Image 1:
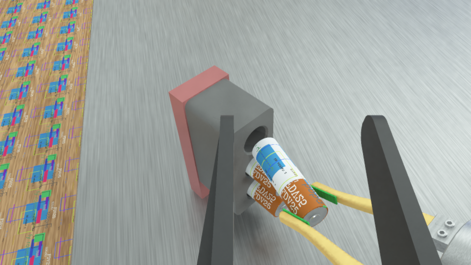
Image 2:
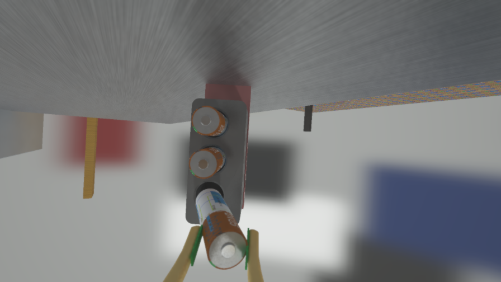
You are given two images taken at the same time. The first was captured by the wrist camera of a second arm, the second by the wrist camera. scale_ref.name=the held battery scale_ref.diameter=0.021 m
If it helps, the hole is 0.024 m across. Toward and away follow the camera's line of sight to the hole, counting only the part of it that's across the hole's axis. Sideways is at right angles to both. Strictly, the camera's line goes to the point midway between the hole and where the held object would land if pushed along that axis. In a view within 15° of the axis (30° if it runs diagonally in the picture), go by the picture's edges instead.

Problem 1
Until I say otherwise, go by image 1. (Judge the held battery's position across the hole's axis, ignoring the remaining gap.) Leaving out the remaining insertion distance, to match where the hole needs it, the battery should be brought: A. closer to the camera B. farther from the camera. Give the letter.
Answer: B

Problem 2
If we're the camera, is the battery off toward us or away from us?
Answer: toward us

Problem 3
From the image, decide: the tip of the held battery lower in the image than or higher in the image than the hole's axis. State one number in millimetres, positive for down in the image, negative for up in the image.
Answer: 1.1

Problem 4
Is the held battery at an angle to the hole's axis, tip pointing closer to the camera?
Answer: no

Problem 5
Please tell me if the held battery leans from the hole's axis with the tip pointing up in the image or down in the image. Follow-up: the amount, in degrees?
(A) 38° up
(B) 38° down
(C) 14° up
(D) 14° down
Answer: C

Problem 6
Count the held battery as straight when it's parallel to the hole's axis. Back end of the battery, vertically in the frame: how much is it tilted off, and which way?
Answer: 14°, down

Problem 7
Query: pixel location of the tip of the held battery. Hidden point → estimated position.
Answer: (264, 148)

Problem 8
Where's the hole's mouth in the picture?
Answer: (256, 140)

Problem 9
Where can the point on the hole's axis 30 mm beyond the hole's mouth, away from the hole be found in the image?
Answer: (285, 161)

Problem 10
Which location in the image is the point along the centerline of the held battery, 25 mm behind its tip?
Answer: (280, 170)

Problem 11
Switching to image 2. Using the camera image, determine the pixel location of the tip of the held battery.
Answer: (209, 201)

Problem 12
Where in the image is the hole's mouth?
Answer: (209, 196)

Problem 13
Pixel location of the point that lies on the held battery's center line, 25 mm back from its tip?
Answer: (214, 213)

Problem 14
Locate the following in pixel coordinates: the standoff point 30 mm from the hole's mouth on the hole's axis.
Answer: (201, 207)

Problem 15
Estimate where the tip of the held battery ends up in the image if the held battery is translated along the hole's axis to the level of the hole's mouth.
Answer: (211, 197)

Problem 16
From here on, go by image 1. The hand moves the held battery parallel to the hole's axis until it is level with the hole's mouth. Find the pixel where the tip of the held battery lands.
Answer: (254, 140)
